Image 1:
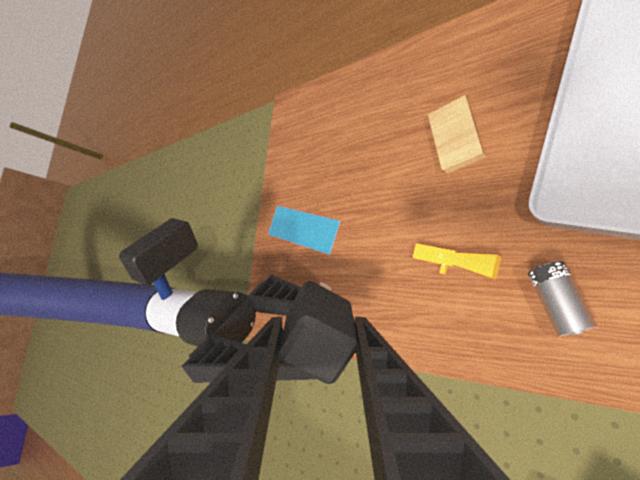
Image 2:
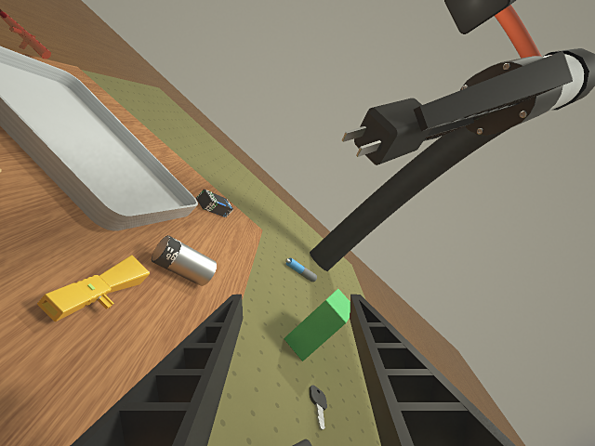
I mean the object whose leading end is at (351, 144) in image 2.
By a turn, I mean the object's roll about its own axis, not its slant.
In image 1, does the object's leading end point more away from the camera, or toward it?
away

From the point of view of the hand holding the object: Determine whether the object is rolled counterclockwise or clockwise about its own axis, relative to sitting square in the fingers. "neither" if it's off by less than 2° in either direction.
clockwise

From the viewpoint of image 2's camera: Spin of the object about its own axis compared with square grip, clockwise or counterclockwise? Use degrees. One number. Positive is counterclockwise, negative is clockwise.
30

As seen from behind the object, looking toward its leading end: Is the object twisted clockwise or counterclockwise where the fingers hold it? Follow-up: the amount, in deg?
clockwise, 30°
